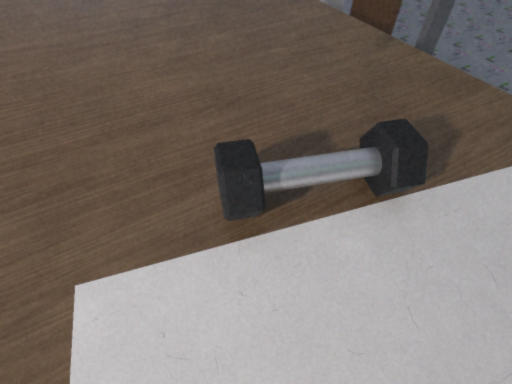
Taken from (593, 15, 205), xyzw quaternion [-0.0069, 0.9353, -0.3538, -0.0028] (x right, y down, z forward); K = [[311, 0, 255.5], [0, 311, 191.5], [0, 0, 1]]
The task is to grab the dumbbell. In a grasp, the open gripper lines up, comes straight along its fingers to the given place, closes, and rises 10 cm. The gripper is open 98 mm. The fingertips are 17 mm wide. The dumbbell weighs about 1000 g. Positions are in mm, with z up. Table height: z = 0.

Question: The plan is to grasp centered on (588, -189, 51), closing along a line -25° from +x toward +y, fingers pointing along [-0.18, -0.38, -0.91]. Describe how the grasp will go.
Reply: The fingers miss it, and close on air.
